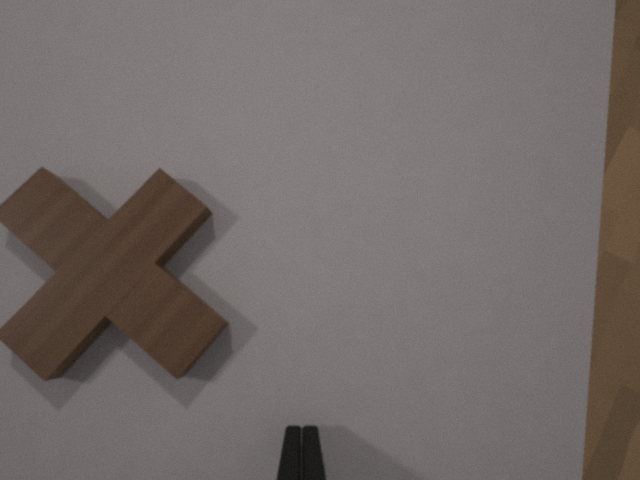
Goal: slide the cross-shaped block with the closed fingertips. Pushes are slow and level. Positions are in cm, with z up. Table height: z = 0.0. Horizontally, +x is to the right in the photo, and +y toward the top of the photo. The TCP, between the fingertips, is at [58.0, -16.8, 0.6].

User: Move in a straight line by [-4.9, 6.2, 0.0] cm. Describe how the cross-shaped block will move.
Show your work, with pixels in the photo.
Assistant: The push goes from [301, 436] to [186, 276].
In the photo, it goes mostly up.
The center of mass is at [112, 269].
The push's line passes right of the center of mass.
Pushing up, right of the center of mass, turns it counterclockwise.
Answer: It slides, and turns counterclockwise by about 15° (seen from above).

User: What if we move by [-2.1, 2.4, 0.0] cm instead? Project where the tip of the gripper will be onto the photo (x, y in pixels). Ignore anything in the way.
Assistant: [248, 371]
